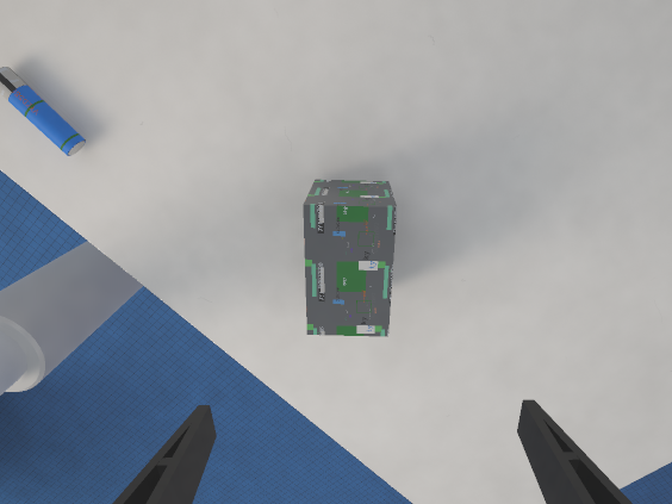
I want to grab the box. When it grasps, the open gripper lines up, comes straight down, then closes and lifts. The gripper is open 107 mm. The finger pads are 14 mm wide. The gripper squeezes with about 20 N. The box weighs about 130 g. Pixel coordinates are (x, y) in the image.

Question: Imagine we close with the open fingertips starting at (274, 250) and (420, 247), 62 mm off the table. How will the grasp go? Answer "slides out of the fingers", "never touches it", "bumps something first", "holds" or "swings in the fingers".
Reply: holds
